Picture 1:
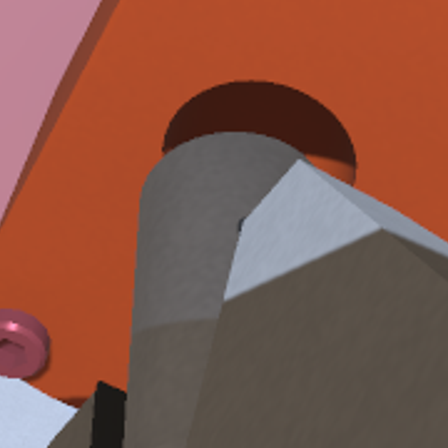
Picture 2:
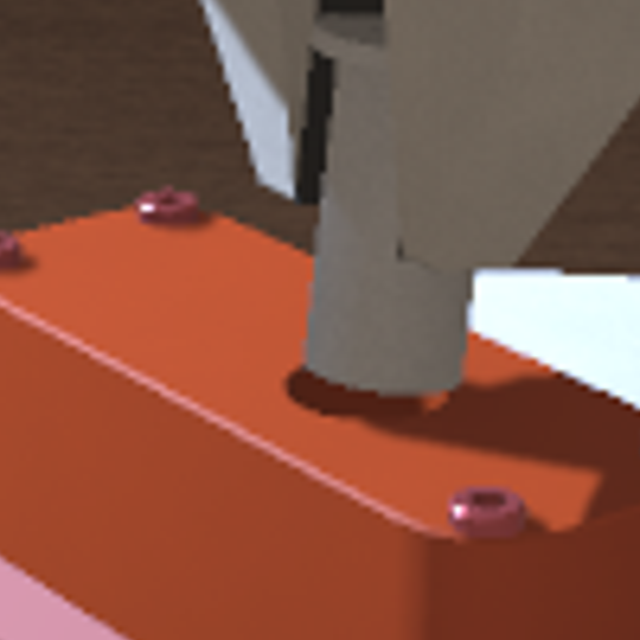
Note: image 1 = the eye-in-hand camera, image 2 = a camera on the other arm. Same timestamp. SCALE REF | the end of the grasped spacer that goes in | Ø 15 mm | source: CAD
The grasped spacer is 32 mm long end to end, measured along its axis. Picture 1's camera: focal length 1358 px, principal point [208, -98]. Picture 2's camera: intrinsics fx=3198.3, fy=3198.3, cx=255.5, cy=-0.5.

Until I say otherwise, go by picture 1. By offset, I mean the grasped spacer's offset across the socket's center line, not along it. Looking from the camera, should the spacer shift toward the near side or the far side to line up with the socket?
Near side
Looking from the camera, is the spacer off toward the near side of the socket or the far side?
Far side
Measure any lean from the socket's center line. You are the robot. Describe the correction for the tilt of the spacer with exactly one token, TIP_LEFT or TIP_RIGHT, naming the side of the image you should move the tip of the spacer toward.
TIP_RIGHT
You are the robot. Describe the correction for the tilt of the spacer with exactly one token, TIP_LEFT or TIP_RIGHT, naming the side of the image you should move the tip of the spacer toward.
TIP_RIGHT
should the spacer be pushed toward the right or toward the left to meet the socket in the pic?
toward the right
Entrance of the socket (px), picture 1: [258, 162]
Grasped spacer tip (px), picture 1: [233, 206]
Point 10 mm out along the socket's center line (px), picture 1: [243, 245]
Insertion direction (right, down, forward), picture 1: [0.14, -0.45, 0.88]
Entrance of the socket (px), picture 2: [366, 387]
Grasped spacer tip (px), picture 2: [382, 369]
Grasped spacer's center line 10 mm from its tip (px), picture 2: [395, 266]
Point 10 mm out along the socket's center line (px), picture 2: [368, 287]
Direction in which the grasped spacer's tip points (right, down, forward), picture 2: [-0.11, 0.98, 0.17]
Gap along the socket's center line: 2.9 mm
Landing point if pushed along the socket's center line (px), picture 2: [382, 398]
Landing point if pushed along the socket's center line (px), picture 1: [238, 184]
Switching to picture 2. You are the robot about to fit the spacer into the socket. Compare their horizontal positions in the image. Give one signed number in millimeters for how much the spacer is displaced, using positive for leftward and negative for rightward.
-1.5 mm
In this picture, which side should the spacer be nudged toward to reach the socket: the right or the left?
It should be nudged toward the left.
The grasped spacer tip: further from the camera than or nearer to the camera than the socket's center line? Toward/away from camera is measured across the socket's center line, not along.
Nearer
